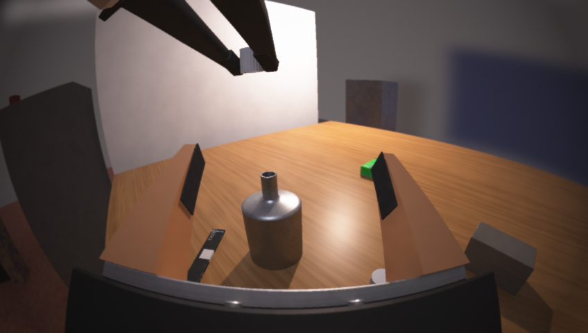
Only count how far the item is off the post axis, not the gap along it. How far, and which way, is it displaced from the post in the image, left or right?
5.6 mm left
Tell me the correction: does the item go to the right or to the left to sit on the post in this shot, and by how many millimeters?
To the right, 5.6 millimeters
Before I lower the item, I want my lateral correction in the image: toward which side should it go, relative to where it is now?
The right.
